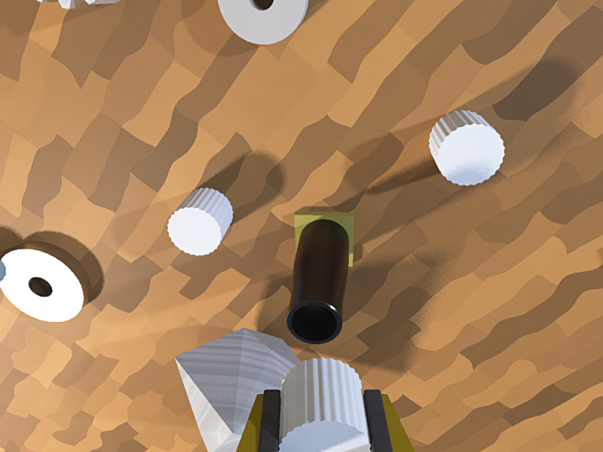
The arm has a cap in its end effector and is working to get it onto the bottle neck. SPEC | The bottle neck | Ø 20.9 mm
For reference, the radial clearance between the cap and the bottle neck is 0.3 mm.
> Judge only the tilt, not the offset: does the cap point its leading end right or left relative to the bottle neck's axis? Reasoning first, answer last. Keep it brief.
Leading end at [321, 387]
20 mm back along its center line: [324, 444]
If it were straight, that would be at [316, 444]
The difference has a component of 7.7 px right
At about 3.65 px/mm, that's 7.7 / 3.65 = 2.1 mm
Its back end leans asin(2.1 / 20) = 6° that way, so its leading end points left
Answer: Left

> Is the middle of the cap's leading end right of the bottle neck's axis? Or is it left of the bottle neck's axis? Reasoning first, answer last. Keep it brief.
Leading end at [321, 387], bottle neck at [313, 323]
Gap along the axis ≈ 27.9 mm
Pushed straight on, it lands at [326, 328]
Its miss has a component of 12.9 px right
Scale that way ≈ 2.71 px/mm
Offset = 12.9 / 2.71 = 4.8 mm
Answer: Right
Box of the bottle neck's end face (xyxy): [287, 301, 340, 344]
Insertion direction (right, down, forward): [0.11, -0.46, 0.88]
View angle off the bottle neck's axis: 40°
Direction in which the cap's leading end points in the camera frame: [0.00, -0.46, 0.89]
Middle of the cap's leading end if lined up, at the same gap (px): [306, 382]
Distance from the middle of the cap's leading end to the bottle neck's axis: 5.0 mm
